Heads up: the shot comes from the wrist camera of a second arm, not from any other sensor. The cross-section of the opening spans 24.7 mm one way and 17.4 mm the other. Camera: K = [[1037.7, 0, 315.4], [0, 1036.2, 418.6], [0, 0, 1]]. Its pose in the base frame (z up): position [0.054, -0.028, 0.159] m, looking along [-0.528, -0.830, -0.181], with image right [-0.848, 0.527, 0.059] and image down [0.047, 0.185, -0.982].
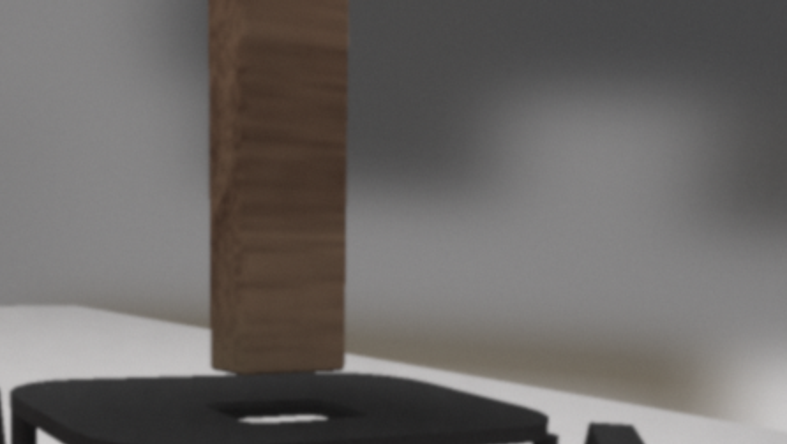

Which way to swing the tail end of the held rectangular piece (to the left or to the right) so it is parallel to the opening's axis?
Right
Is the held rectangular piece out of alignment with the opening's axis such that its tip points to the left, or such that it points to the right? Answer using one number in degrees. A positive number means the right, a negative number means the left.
2.9
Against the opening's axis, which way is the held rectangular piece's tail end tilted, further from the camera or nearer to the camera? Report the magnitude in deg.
2.6° further
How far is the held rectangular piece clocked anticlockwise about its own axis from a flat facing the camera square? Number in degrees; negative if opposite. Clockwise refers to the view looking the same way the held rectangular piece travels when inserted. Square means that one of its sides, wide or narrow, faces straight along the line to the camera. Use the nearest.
29.3
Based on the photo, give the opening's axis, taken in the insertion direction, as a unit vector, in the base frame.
[0.00, 0.00, -1.00]
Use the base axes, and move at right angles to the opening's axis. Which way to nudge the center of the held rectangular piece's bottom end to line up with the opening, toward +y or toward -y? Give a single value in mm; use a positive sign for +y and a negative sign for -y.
2.3
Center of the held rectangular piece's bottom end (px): (277, 370)
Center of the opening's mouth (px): (286, 409)
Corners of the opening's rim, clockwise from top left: (205, 404), (318, 399), (368, 415), (249, 421)
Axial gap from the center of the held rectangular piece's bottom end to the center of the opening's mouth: 7.1 mm
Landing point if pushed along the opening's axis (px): (275, 407)
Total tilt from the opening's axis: 3.9°
